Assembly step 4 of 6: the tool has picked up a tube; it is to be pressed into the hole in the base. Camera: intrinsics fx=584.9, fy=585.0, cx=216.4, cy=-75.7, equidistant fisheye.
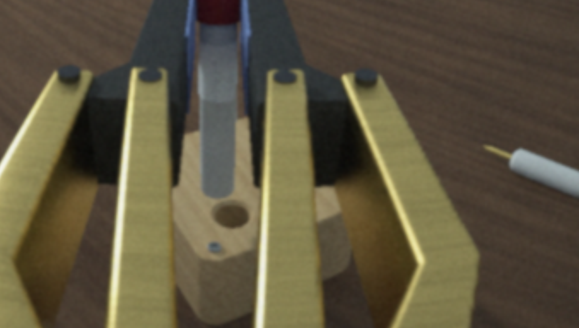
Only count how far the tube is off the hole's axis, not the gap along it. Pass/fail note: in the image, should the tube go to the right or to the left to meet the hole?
To the right

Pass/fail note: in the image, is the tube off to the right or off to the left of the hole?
Off to the left

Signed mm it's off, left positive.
5 mm

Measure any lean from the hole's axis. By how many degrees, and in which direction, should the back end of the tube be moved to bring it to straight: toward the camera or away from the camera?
6°, toward the camera

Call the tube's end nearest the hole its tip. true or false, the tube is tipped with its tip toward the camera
true
